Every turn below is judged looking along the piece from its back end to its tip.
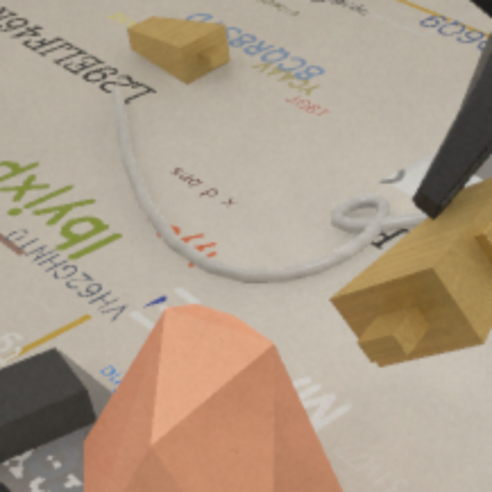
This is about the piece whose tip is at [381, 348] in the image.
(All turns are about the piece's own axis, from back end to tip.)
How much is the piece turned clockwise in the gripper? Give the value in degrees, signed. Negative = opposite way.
-26

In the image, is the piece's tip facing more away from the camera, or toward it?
Toward
